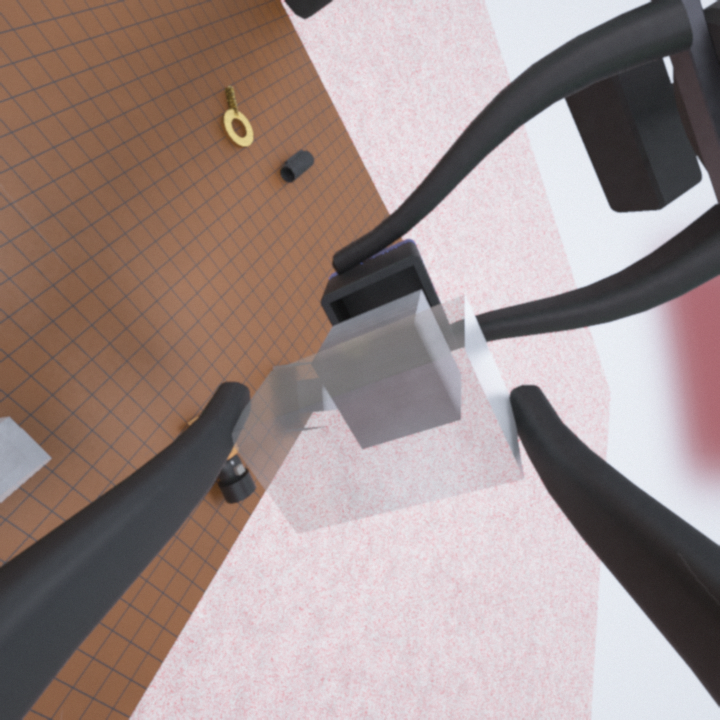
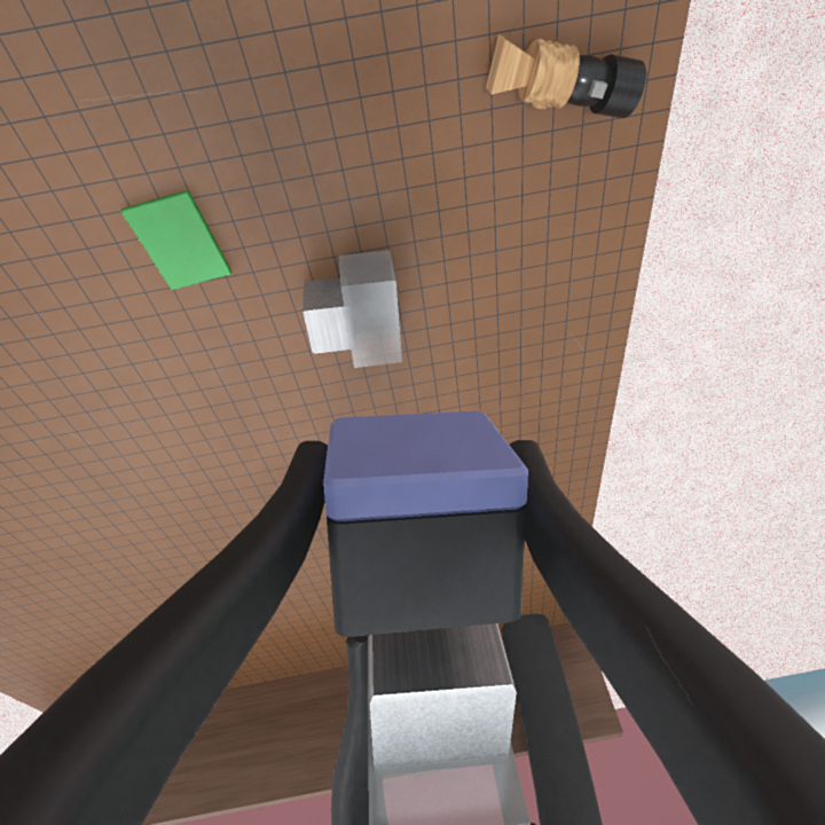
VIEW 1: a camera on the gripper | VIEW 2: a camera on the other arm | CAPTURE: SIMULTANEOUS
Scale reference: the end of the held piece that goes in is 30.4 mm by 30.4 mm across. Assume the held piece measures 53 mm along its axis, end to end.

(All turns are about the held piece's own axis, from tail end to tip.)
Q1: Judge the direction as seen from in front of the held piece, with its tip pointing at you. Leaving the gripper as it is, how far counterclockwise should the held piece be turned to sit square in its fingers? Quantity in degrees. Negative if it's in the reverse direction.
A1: 27

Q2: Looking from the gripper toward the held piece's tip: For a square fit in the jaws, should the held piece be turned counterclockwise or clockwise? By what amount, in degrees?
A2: clockwise, 27 deg

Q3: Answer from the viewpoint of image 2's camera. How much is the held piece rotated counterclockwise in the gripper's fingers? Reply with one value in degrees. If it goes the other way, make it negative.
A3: -27
